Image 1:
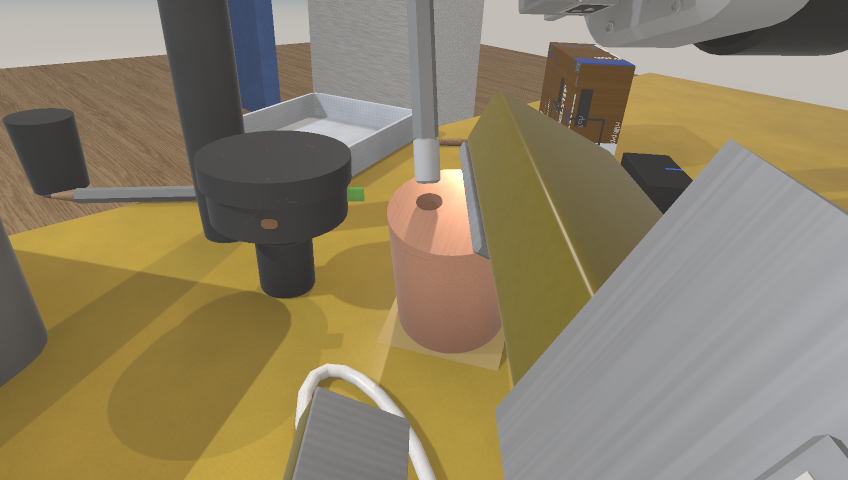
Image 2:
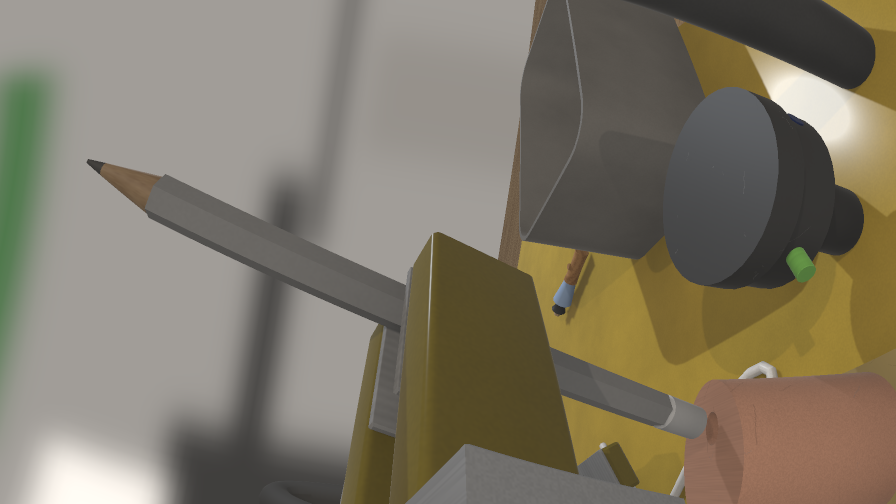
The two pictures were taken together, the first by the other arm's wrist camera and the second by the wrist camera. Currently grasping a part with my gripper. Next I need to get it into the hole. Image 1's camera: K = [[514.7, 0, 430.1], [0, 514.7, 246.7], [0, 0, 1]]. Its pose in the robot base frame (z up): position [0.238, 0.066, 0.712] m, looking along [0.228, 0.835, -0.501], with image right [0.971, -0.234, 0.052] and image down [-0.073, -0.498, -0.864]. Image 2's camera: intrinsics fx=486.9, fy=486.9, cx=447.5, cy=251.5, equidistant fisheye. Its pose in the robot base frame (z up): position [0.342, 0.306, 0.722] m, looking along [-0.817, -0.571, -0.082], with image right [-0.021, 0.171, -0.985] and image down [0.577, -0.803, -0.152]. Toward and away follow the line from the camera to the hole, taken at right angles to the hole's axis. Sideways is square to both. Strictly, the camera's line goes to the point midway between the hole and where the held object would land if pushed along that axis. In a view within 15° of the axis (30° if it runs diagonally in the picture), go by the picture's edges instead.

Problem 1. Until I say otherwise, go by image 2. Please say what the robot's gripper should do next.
Swing the part's rear end 13° down in the image and 31° farther from the camera, pivoting on its leading end. Move the part 1 mm down in the image and 3 mm farther from the camera. Then slide it straight in.
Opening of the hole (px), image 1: [429, 201]
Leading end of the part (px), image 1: [428, 182]
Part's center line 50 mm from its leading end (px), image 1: [420, 22]
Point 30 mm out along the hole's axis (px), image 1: [426, 123]
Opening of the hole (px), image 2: [711, 428]
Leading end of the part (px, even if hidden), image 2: [696, 423]
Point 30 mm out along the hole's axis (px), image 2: [603, 430]
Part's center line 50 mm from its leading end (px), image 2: [543, 366]
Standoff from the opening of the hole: 6 mm
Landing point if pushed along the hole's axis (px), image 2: [715, 422]
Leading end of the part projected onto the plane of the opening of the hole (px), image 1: [428, 195]
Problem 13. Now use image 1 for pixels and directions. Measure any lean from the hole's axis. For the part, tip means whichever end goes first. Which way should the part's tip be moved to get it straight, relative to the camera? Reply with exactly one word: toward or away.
away
